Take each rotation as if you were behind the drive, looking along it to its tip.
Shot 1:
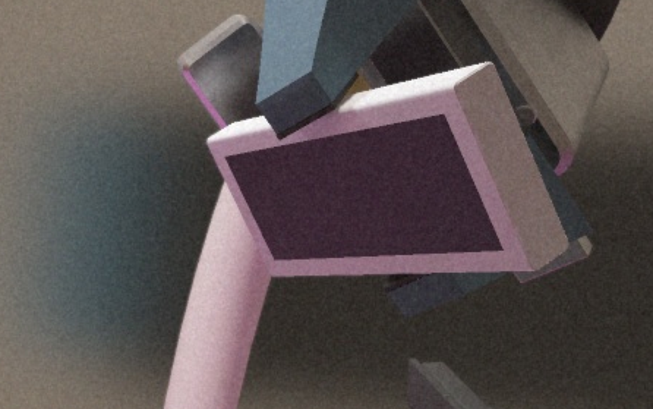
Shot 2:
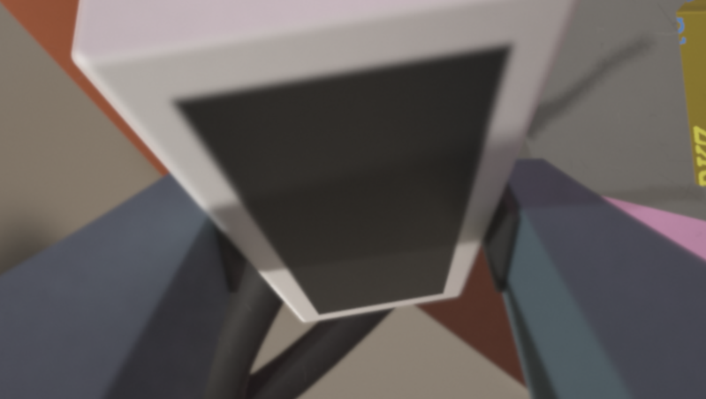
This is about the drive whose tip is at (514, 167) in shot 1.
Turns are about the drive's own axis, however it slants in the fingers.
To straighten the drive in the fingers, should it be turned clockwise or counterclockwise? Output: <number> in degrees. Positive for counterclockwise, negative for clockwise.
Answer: -9
